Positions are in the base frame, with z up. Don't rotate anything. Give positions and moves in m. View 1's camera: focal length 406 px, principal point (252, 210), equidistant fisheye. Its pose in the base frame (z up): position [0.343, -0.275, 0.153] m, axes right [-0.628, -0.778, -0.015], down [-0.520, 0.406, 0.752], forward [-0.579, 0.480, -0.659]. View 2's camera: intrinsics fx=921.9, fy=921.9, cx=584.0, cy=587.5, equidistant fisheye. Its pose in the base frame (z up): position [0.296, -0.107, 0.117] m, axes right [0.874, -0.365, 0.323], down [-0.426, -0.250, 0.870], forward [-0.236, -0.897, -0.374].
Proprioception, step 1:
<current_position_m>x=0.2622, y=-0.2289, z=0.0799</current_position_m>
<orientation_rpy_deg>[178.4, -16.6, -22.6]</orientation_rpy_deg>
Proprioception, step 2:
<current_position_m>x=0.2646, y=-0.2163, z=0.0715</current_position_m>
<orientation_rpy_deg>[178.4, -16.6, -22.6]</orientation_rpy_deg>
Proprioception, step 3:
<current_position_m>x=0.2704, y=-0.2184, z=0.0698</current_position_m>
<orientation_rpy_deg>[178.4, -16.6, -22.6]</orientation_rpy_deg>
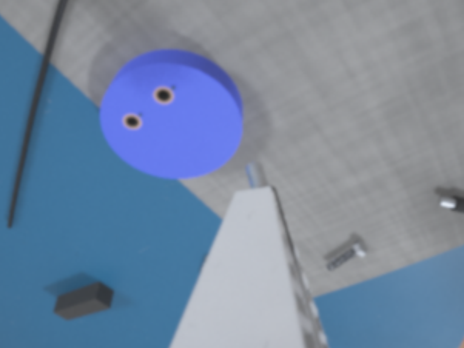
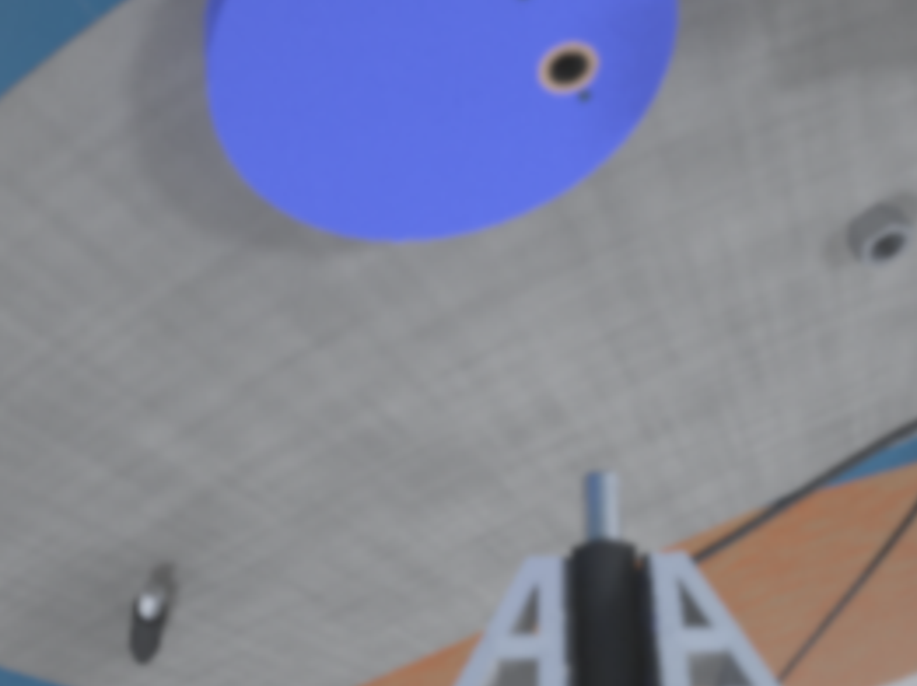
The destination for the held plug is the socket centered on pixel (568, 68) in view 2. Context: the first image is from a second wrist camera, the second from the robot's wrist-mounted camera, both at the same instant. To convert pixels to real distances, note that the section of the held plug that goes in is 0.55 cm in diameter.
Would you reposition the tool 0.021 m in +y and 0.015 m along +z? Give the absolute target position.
x=0.2704, y=-0.1974, z=0.0848
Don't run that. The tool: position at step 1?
x=0.2622, y=-0.2289, z=0.0799
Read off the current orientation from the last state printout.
[178.4, -16.6, -22.6]
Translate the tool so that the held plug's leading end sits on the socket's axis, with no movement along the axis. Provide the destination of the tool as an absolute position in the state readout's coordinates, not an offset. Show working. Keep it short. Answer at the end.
Now at x=0.2704, y=-0.2184, z=0.0698
Move by x=0.0231, y=0.0294, z=0.0000
x: 0.2704 + 0.0231 = 0.2935
y: -0.2184 + 0.0294 = -0.1890
z: 0.0698 + 0.0000 = 0.0698
So: x=0.2935, y=-0.1890, z=0.0698
